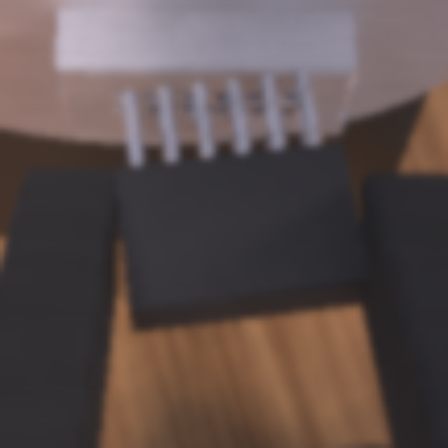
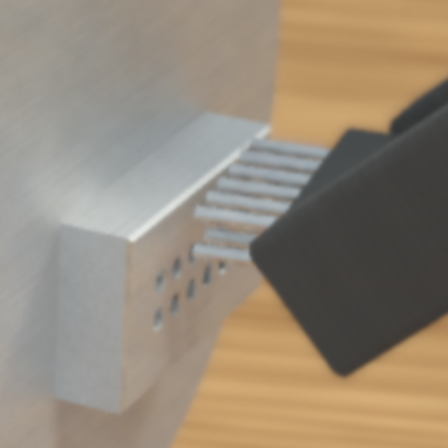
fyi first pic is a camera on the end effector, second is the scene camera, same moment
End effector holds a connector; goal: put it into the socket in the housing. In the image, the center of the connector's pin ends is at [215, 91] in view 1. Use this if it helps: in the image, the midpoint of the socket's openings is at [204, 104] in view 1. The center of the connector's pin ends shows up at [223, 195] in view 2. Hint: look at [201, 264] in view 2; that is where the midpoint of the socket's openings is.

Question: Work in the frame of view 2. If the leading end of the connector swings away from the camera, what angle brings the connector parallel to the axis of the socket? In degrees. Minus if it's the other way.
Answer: +7
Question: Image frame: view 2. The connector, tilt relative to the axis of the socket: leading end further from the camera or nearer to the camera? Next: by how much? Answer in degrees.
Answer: Nearer, 7°
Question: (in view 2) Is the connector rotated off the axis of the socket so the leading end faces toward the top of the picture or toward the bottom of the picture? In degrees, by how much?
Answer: Down, 4°
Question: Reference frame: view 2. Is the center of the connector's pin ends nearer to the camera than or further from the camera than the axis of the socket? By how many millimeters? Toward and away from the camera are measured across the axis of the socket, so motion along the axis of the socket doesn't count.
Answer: Nearer, 1.9 mm
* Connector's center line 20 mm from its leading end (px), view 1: [245, 288]
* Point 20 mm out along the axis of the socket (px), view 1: [204, 294]
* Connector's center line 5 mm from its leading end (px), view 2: [277, 204]
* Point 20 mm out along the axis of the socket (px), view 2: [407, 312]
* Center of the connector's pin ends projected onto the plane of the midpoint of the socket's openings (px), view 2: [209, 192]
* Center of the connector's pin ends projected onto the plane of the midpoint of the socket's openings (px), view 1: [215, 78]
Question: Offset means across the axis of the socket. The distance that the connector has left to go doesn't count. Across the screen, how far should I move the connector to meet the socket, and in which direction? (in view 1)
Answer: 1.2 mm to the left
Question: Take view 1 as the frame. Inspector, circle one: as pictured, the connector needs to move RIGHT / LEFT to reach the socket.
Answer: Left
